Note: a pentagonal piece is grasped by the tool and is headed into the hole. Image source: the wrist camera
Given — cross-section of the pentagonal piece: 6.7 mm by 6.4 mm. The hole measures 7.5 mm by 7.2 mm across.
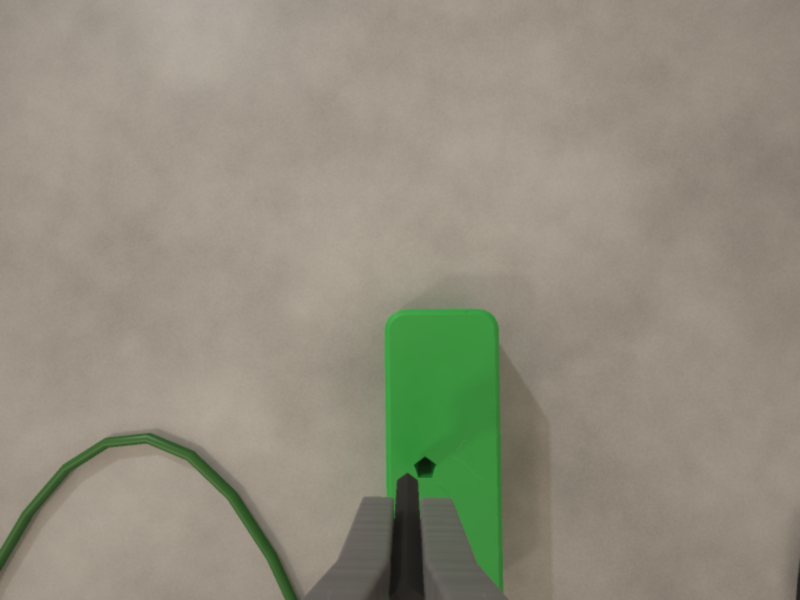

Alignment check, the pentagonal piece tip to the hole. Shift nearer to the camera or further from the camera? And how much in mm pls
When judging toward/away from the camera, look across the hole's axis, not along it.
Nearer, 1.0 mm

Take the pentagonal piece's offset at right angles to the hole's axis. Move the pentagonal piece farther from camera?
No

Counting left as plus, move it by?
-6.0 mm

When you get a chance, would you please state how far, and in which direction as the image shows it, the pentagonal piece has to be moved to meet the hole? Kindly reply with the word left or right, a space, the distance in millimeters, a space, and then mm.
right 6.0 mm
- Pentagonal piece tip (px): [407, 483]
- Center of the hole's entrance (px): [425, 468]
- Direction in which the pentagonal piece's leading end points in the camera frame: [0.02, 0.02, 1.00]
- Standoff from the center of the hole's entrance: 9.1 mm
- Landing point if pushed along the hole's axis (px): [407, 472]
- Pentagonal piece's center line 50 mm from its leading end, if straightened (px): [406, 594]
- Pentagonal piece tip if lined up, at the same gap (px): [426, 479]
